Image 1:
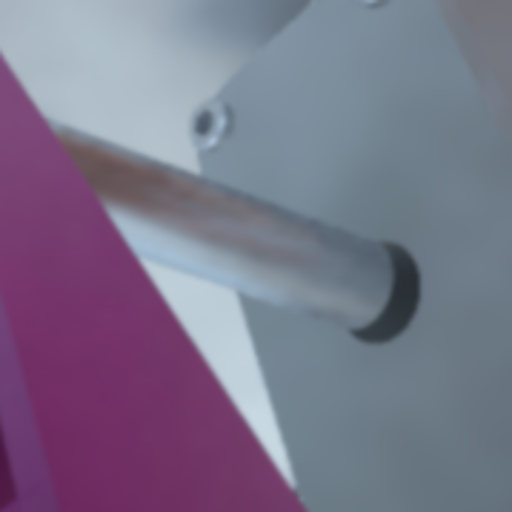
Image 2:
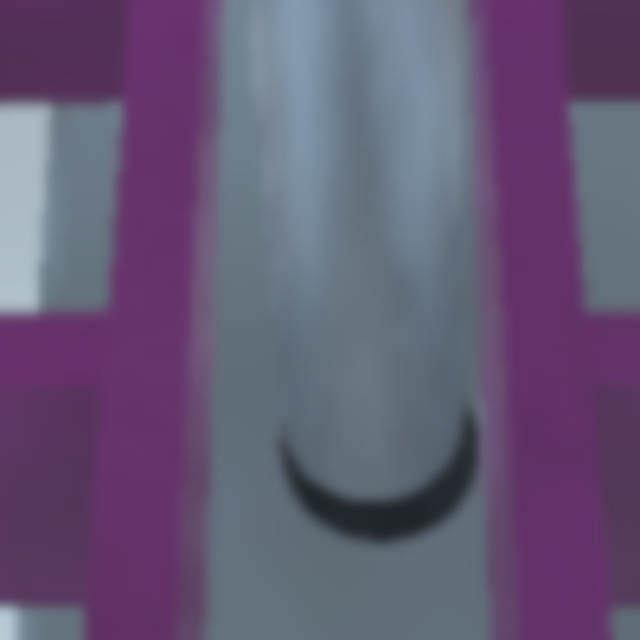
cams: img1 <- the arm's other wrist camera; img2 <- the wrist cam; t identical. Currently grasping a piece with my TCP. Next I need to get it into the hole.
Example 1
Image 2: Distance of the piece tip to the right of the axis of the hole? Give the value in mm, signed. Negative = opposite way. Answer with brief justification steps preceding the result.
Leading end at [372, 417], hole at [380, 445]
Gap along the axis ≈ 2.2 mm
Pushed straight in, it lands at [372, 435]
Its miss has a component of 7.8 px left
Scale that way ≈ 19.88 px/mm
Offset = 7.8 / 19.88 = 0.4 mm
So: -0.4
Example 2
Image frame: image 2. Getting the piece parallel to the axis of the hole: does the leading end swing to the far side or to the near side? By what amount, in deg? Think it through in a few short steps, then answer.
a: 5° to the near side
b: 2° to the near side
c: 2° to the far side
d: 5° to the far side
If it were straight, the piece would be seen about 24° from end-on
It's seen about 29° from end-on
Its rear end leans 29 - 24 = 5° to the far side, so its leading end points to the near side
So: d
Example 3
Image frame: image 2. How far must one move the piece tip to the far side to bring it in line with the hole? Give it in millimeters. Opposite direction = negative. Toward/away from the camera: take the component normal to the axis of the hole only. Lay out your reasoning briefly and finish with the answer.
Image 2: leading end at [372, 417], hole at [380, 445]
Image 1: leading end at [357, 284], hole at [377, 291]
Let g be the gap along the axis, d the offset away from image 2's camera, and s the offset to the right in image 2
s ≈ -0.4 mm
In image 2 it looks 1.3 mm out along the axis: 0.39 g + 0.92 d = 1.3
In image 1 it looks 1.9 mm out along the axis: 0.68 g + 0.49 d - 0.55 s = 1.9
Solving: g = 2.1 mm, d = 0.5 mm
So: -0.5
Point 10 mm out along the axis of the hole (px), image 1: [303, 270]
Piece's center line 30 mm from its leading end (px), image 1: [104, 193]
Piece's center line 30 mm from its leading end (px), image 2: [357, 65]
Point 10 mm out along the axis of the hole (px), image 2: [381, 360]
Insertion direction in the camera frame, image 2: [0.01, 0.61, 0.79]
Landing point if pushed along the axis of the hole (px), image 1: [373, 289]
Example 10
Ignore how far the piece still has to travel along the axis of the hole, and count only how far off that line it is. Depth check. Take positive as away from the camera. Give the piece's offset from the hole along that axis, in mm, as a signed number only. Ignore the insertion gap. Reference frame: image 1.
+0.7
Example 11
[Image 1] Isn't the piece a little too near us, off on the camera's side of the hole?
No
